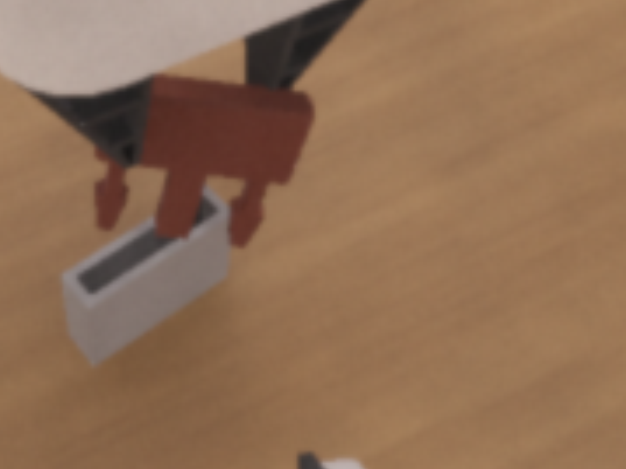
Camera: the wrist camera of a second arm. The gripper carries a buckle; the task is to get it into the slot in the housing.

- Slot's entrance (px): [148, 243]
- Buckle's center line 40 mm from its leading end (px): [207, 101]
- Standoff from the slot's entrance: 6.0 mm
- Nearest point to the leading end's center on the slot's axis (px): [148, 229]
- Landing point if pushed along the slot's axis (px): [170, 242]
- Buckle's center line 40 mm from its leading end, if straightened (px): [174, 121]
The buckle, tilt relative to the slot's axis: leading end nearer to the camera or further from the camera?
Nearer
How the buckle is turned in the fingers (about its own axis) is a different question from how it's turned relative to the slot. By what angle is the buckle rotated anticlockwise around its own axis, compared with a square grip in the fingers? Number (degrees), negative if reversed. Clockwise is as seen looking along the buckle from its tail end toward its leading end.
-29
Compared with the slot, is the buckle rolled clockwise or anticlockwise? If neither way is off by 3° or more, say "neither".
Clockwise
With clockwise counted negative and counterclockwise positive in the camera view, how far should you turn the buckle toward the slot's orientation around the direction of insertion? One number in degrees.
+39°
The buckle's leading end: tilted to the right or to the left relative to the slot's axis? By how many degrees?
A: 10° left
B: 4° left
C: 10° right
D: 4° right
A
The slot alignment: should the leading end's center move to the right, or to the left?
Left
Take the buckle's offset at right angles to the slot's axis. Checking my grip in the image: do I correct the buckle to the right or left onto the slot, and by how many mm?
Left, 5.0 mm
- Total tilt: 13°
